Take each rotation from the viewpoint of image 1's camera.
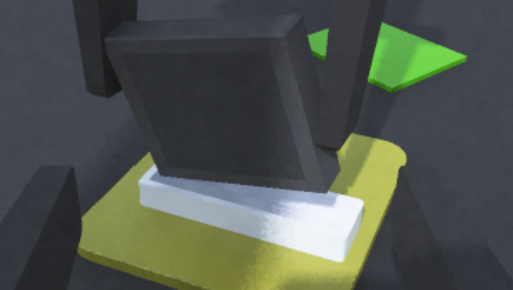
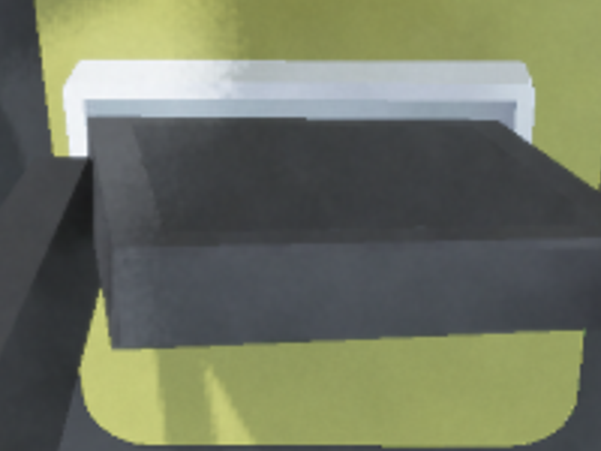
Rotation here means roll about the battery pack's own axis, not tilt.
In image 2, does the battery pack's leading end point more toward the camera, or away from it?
away
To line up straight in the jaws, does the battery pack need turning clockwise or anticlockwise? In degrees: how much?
anticlockwise, 5°
